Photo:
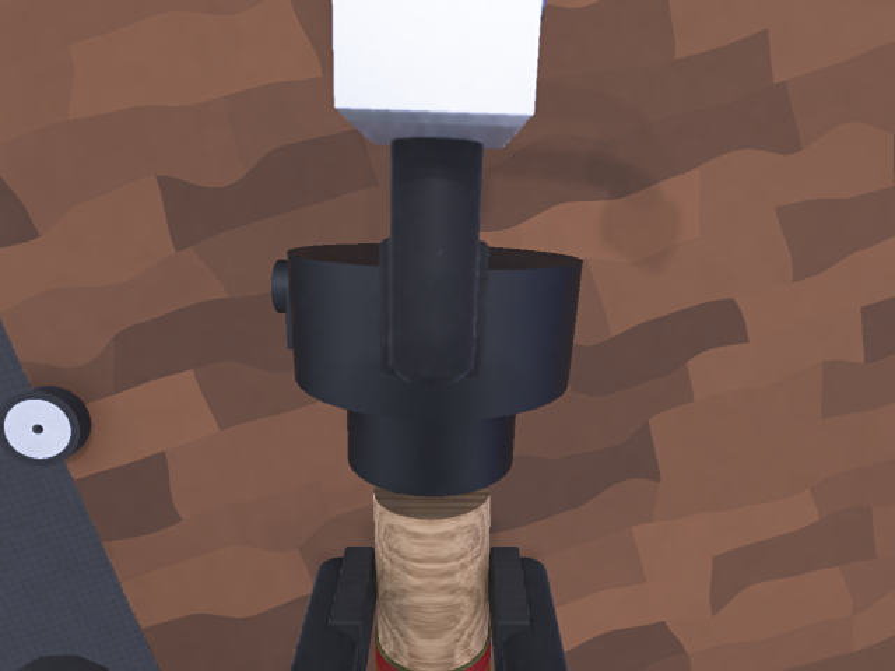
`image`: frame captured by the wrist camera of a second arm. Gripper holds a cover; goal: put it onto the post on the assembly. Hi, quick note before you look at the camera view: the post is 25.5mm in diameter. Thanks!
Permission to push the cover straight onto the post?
No. Move the cover 2 mm nearer to the camera. Then slide it straight on.
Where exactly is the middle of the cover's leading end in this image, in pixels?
(430, 454)
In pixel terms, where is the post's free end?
(432, 487)
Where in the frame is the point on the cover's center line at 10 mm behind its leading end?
(431, 411)
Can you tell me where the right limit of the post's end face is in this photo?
(490, 486)
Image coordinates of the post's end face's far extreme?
(432, 461)
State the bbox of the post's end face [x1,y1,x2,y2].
[373, 461, 490, 519]
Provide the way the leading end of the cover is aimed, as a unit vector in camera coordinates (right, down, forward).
[-0.03, 0.97, 0.23]
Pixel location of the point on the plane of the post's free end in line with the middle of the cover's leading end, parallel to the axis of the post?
(430, 482)
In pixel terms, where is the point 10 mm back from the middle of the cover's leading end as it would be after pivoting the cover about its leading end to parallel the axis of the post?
(430, 411)
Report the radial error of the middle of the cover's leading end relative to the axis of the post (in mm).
2
